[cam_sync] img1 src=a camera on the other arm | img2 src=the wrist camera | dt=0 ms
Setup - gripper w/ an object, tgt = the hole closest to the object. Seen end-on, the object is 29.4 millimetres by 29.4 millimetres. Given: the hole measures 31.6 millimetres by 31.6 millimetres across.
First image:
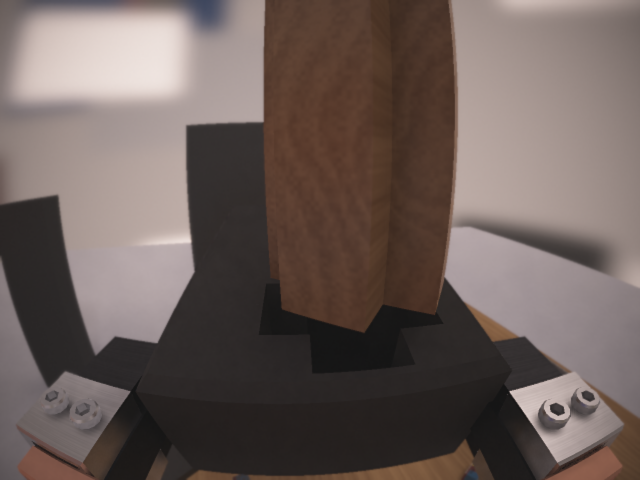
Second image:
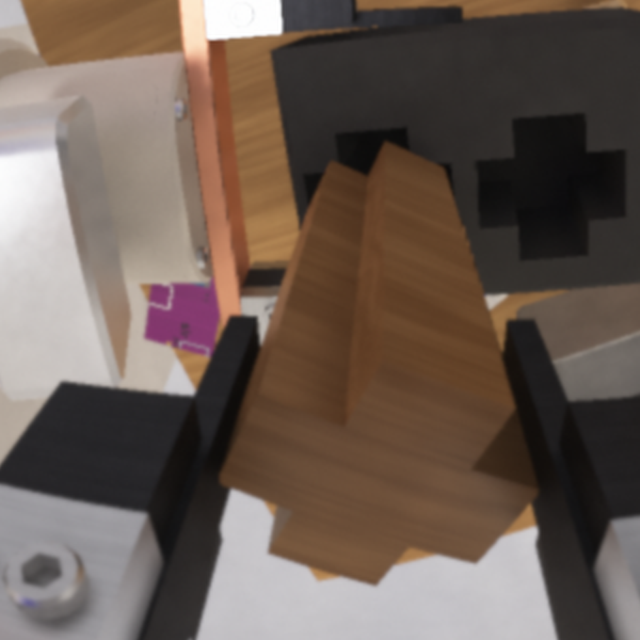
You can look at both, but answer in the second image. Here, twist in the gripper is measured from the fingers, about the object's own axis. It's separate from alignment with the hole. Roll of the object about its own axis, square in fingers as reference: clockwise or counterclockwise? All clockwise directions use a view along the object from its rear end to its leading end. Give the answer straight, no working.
clockwise

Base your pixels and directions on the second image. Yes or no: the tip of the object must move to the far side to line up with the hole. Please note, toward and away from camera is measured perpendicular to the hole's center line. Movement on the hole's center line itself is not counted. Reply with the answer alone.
no

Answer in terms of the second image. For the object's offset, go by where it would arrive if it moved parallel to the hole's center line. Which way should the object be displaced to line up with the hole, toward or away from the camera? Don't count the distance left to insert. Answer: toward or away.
toward

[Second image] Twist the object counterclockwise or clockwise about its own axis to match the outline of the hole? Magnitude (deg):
32.1° counterclockwise

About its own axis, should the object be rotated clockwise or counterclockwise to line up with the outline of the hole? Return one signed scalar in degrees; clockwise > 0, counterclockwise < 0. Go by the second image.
-32.1

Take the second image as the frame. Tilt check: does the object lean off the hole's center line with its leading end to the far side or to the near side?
far side

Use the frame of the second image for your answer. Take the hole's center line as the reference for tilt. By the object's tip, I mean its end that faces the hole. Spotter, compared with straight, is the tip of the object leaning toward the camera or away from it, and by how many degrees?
Away from the camera, 3.7°

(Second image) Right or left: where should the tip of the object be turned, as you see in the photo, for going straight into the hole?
right

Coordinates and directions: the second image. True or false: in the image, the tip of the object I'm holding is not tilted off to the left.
False
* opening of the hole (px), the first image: [349, 304]
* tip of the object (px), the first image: [358, 280]
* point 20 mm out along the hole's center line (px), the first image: [356, 198]
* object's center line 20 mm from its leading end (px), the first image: [362, 166]
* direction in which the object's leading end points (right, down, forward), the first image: [0.01, 0.95, 0.30]
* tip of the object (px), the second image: [383, 217]
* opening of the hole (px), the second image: [379, 202]
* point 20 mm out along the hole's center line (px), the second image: [364, 240]
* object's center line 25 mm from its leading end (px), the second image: [382, 269]
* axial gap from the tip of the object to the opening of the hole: 4.4 mm
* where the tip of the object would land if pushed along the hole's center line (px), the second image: [386, 209]
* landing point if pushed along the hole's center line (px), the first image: [356, 300]

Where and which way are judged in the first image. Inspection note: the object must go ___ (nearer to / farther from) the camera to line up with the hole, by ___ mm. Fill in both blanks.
Nearer to, 1.5 mm

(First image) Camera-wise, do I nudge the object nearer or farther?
nearer
